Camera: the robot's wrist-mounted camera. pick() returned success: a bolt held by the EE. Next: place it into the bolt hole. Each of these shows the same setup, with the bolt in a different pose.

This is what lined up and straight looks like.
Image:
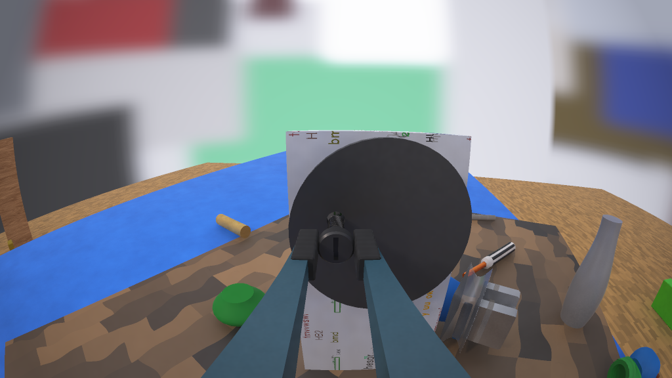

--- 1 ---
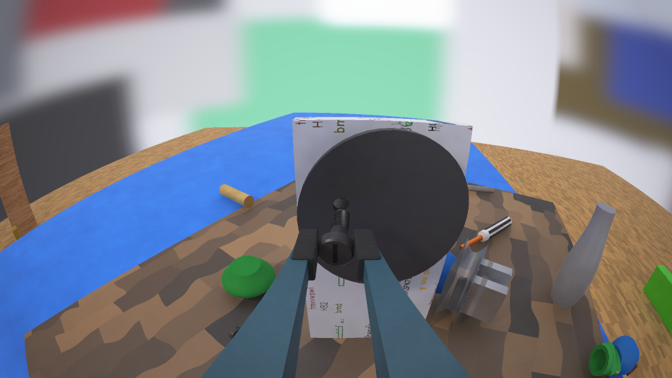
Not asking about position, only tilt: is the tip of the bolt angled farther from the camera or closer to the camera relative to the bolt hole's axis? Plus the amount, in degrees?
closer, 3.6°

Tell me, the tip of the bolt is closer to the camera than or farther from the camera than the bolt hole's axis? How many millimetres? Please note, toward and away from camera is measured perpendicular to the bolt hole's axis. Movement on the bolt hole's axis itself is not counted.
closer, 1.3 mm

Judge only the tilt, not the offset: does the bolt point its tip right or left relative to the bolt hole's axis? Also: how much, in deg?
right, 7.1°
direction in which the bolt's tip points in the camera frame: [0.12, -0.46, 0.88]
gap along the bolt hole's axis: 10.1 mm

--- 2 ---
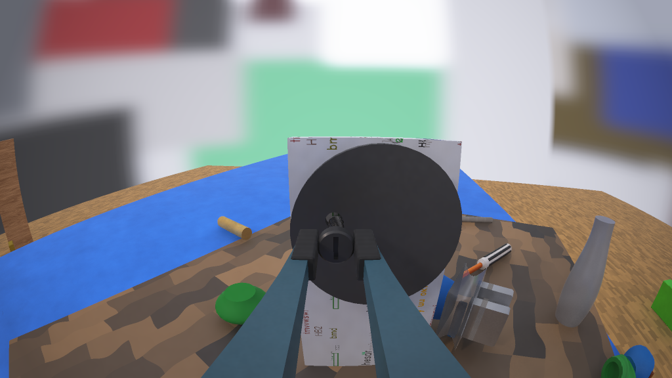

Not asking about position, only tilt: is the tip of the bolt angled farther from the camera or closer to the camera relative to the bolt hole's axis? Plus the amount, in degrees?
farther, 0.9°

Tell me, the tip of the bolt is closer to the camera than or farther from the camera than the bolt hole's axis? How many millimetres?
closer, 2.5 mm

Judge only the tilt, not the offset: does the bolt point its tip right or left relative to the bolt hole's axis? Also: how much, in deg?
0.0°
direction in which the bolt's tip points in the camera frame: [0.00, -0.24, 0.97]
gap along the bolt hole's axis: 8.6 mm

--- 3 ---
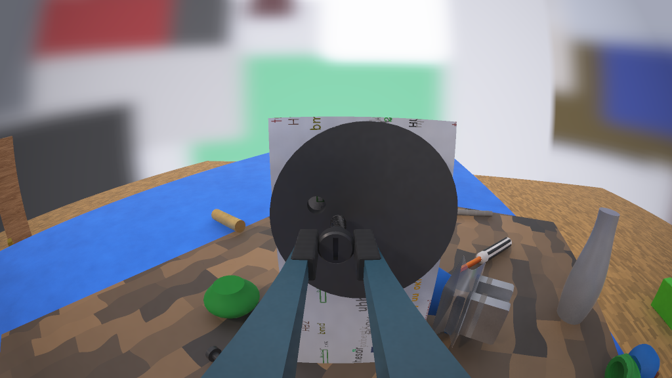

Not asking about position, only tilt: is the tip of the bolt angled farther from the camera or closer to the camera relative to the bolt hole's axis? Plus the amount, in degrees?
0.0°

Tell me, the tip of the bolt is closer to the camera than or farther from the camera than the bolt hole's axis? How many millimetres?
farther, 5.0 mm

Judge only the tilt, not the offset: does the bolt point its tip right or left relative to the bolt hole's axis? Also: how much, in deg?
right, 2.7°
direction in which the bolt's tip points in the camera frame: [0.05, -0.27, 0.96]
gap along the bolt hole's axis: 2.5 mm
